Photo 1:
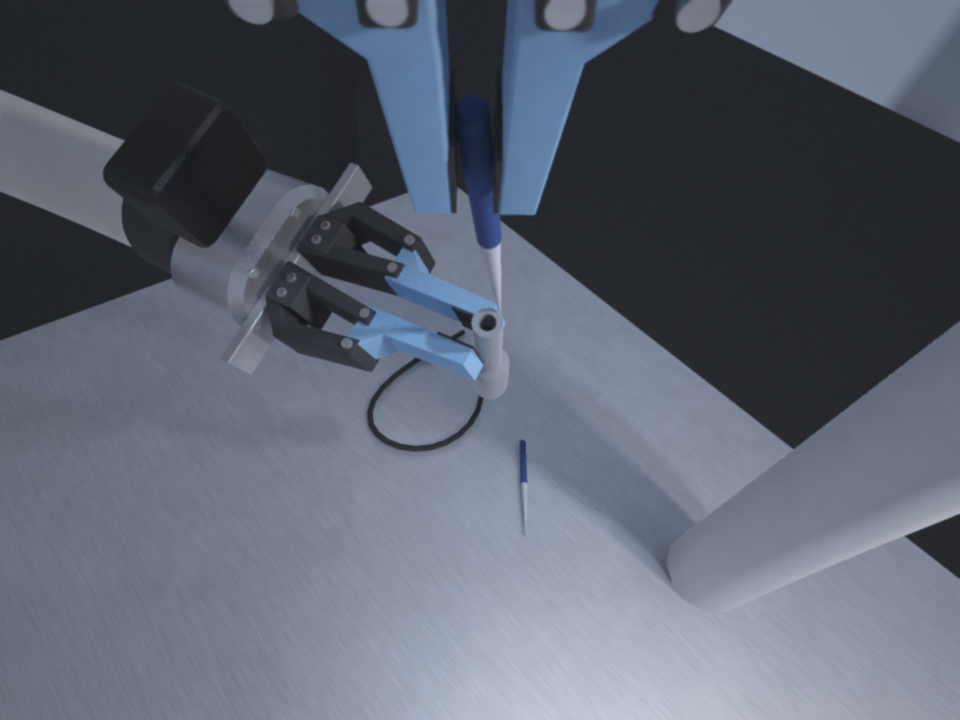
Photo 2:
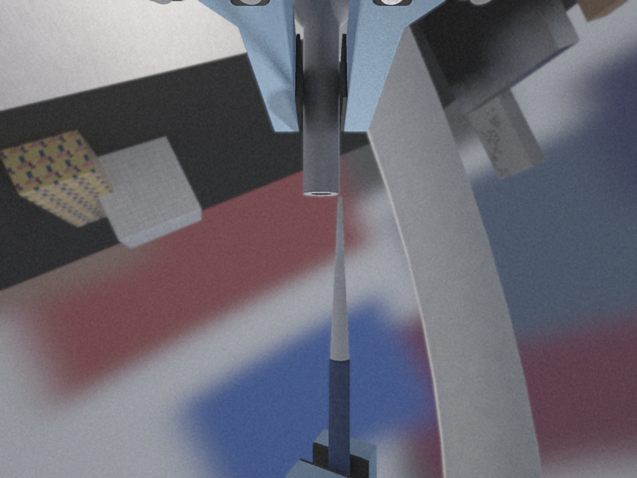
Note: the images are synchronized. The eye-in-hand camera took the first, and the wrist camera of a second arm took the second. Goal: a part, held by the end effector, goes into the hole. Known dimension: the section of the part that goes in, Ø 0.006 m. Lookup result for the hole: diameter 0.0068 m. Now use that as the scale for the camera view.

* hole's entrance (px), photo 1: (487, 322)
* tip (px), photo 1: (499, 309)
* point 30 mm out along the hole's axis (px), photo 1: (486, 291)
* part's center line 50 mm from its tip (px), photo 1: (489, 242)
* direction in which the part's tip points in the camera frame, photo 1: [0.08, 0.28, 0.96]
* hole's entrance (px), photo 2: (321, 194)
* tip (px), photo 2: (340, 196)
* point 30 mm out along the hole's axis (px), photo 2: (321, 287)
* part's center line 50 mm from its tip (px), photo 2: (339, 352)
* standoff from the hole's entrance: 0.7 mm
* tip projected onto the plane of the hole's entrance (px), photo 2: (340, 194)
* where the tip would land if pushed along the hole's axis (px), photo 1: (499, 310)
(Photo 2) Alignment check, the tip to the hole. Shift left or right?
left
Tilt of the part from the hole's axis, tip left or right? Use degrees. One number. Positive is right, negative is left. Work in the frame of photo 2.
0
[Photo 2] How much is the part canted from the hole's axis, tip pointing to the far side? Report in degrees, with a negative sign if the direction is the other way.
4
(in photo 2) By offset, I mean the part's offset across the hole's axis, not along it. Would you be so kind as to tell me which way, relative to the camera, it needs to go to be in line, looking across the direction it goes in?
Toward the camera
